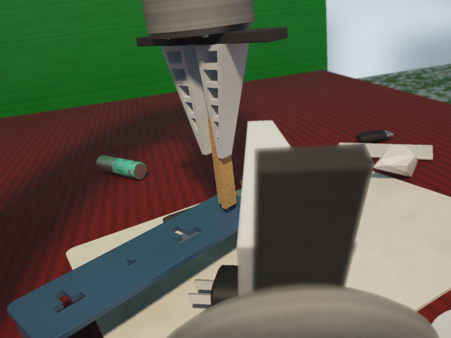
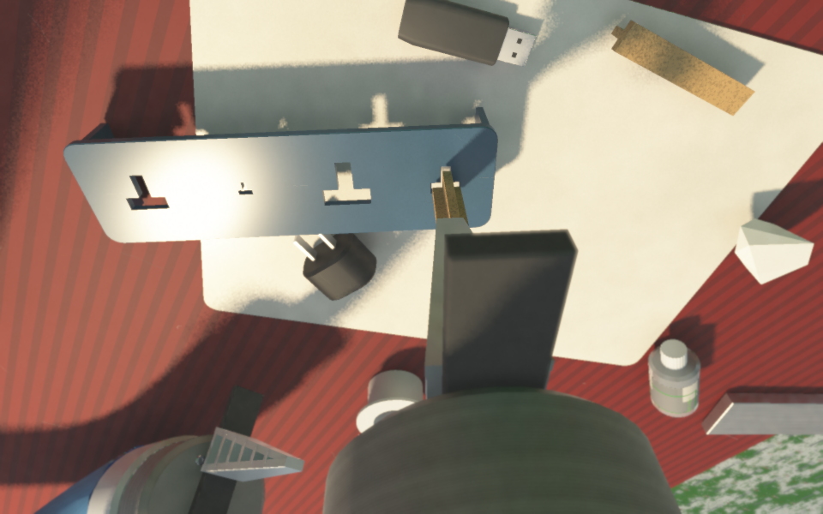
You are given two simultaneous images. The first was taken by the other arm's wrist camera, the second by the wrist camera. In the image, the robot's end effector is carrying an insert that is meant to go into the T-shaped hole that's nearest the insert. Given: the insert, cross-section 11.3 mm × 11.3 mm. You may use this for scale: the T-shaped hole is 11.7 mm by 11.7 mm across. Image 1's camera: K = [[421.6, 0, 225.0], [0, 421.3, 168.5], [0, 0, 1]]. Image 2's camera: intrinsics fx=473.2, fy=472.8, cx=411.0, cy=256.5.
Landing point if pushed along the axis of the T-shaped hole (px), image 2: [445, 179]
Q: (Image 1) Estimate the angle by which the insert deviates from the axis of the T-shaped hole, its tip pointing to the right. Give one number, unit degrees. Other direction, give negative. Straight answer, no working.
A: 0
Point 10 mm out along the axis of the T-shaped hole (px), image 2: [447, 192]
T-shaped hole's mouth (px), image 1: [226, 207]
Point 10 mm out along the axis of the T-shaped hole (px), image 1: [224, 195]
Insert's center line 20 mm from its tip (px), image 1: [222, 178]
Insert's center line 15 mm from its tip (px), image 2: [450, 203]
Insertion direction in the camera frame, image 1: [0.11, 0.93, 0.36]
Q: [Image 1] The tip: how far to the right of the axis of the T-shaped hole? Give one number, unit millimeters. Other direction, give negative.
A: 0.0
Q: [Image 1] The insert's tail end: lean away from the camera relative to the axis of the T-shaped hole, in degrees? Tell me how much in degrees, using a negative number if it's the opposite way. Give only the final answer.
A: 0
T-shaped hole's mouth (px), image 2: [445, 179]
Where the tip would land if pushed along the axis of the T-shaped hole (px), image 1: [226, 207]
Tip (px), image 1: [225, 204]
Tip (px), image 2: [446, 183]
